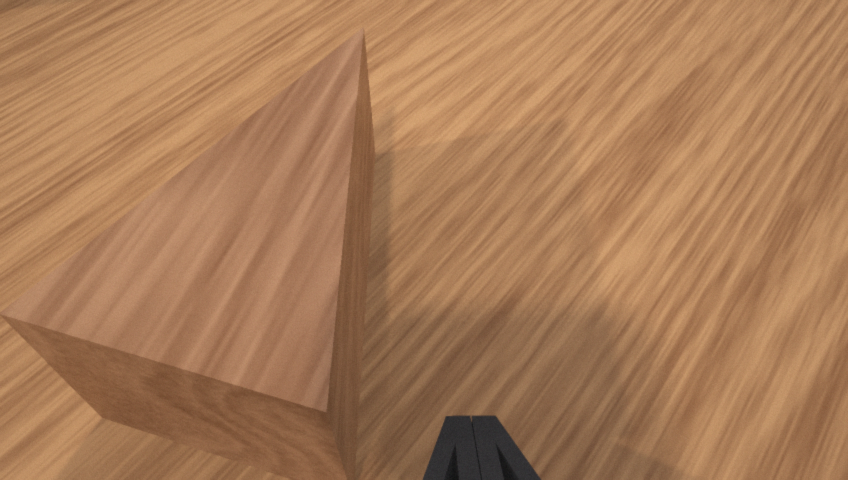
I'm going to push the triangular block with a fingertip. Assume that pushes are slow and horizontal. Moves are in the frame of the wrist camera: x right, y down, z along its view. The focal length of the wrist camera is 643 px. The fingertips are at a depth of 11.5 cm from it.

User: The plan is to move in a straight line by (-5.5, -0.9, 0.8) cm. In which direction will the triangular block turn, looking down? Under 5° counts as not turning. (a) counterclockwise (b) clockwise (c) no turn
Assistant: b

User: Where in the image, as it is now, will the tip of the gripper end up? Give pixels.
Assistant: (182, 382)

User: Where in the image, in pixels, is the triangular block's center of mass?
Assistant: (268, 280)

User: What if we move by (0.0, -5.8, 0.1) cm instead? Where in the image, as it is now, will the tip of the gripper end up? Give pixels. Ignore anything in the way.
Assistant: (470, 120)
